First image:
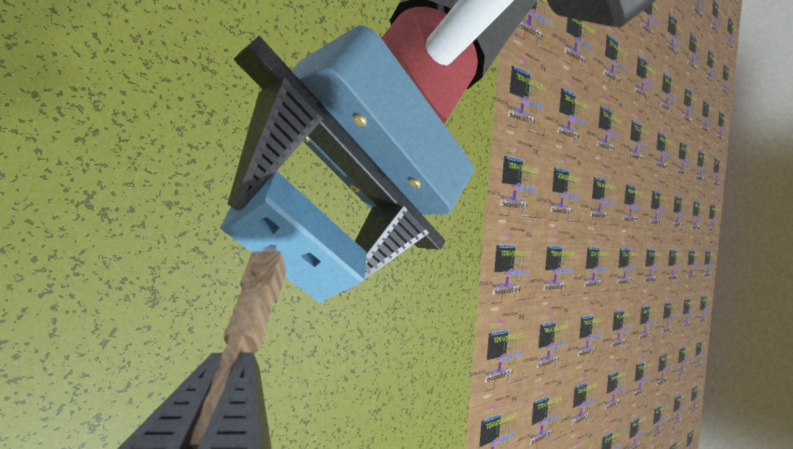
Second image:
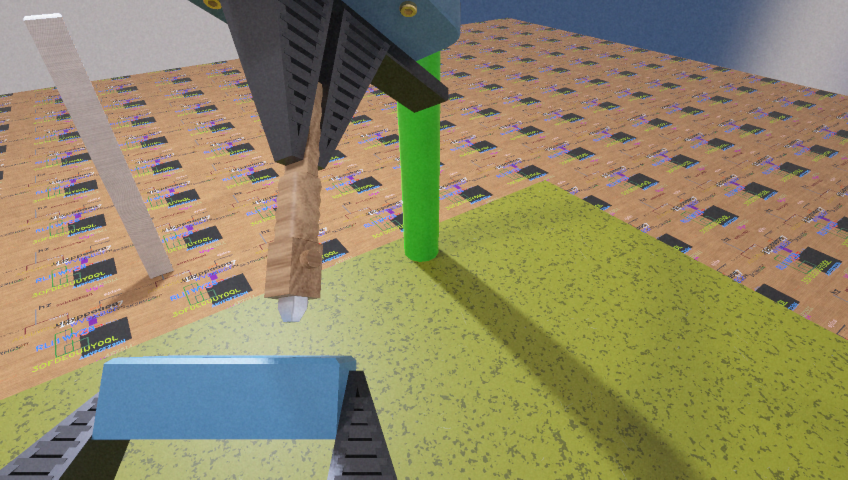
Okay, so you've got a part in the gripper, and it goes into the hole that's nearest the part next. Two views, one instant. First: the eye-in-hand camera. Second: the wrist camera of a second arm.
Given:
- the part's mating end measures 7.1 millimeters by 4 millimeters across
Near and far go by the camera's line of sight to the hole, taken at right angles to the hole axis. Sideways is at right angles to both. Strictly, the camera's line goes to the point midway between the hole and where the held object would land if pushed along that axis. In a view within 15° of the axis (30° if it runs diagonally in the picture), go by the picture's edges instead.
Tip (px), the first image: [274, 248]
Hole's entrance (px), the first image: [269, 225]
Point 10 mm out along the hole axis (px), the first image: [261, 245]
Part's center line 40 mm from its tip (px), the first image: [236, 359]
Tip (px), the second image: [290, 322]
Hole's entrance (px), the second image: [308, 357]
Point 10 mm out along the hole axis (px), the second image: [310, 312]
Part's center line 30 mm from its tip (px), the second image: [298, 200]
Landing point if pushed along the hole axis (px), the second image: [288, 357]
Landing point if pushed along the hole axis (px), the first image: [279, 232]

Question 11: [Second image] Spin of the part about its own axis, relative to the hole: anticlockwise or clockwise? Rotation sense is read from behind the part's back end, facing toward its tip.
Clockwise

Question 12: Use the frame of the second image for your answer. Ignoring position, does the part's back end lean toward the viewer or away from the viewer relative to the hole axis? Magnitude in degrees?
Away, 2°

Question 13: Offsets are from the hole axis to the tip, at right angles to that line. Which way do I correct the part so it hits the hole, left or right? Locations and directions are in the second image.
right

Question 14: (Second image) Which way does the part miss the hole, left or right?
left

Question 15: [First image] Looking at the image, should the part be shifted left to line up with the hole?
Yes

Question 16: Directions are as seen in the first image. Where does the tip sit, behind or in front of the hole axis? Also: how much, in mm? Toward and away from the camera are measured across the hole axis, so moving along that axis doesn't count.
Behind, 1.9 mm

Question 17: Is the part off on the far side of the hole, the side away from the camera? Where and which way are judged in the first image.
Yes
